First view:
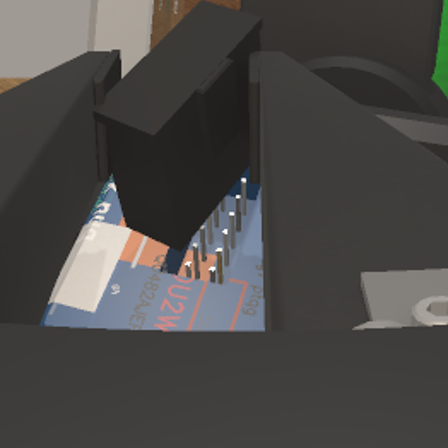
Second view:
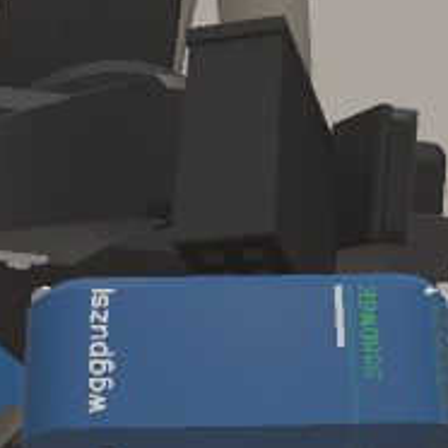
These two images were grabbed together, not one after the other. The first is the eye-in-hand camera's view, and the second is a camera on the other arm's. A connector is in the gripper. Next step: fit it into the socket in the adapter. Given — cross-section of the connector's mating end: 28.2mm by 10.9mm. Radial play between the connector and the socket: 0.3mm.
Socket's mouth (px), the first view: (216, 214)
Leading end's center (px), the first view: (200, 184)
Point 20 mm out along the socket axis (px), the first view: (213, 131)
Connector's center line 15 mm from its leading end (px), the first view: (189, 121)
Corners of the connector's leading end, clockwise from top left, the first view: (217, 123), (269, 142), (181, 253), (126, 228)
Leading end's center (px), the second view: (259, 301)
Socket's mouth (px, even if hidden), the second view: (229, 350)
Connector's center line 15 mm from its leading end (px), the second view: (264, 185)
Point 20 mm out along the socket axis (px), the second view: (227, 191)
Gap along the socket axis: 5.0 mm
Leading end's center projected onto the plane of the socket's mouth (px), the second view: (260, 343)
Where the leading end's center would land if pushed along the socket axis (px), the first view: (201, 203)
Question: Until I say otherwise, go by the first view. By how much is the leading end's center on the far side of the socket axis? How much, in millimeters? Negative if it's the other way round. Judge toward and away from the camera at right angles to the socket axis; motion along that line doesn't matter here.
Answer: 2.8
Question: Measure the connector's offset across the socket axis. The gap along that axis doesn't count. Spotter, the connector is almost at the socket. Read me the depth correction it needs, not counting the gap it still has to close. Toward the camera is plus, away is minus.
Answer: +2.8 mm
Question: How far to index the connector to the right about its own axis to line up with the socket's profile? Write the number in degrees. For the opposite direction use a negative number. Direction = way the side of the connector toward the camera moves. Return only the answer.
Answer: 17
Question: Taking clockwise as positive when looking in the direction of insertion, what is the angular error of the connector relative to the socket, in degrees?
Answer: 17°
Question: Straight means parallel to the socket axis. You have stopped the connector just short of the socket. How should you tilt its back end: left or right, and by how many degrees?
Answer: Right, 4°
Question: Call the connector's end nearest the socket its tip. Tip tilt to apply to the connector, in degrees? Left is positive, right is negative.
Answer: +4°
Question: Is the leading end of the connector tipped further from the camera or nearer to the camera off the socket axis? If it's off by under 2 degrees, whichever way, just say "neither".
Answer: neither
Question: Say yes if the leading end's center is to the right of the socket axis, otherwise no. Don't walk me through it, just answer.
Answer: No
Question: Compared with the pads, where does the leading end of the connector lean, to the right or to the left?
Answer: Right
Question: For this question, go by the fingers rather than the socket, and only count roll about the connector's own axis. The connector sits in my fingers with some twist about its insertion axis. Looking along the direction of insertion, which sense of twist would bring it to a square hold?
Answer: Counterclockwise
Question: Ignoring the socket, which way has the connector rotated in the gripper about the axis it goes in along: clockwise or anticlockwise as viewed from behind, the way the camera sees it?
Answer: clockwise
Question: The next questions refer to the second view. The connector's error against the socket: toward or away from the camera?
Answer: Toward
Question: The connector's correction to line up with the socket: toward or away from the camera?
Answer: Away
